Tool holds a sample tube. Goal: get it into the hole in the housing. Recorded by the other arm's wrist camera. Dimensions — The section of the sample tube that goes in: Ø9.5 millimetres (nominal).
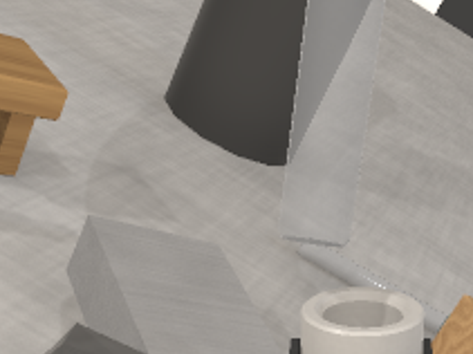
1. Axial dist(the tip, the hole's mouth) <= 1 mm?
no
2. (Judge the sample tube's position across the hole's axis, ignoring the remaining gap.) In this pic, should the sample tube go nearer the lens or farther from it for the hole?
Nearer
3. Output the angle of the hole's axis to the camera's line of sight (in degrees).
67°
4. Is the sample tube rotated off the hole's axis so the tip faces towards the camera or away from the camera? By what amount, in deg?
towards, 14°
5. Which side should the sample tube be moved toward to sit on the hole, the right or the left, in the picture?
right
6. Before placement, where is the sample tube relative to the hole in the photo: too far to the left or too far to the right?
It's too far to the left.
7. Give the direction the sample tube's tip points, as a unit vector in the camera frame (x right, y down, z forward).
[-0.15, 0.97, 0.22]
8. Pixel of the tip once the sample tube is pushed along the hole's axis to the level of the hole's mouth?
[313, 294]
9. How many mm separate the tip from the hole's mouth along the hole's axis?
7.3 mm
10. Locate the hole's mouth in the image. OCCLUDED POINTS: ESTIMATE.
[362, 308]
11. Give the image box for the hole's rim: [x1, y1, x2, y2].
[322, 293, 403, 324]
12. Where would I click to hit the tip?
[313, 241]
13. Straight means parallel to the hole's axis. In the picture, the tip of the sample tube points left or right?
left
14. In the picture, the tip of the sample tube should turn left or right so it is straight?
right
